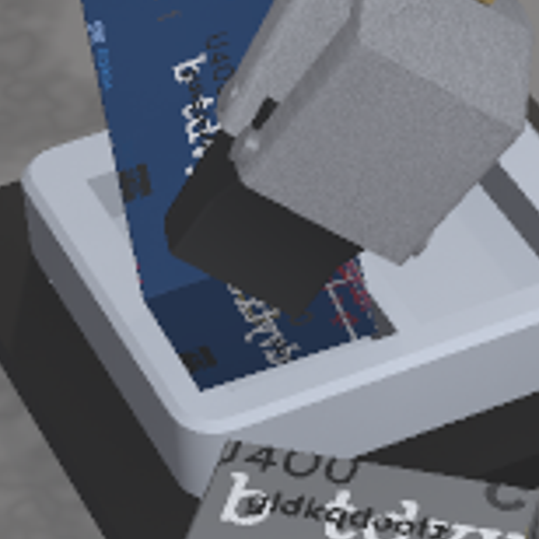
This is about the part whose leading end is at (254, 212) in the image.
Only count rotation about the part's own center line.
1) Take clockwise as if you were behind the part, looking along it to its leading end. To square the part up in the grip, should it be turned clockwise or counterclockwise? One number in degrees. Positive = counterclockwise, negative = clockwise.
6
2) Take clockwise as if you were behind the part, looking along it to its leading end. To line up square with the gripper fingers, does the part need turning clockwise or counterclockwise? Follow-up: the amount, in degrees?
Counterclockwise, 6 deg
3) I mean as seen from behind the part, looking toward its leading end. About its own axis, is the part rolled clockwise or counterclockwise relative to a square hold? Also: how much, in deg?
Clockwise, 6 deg
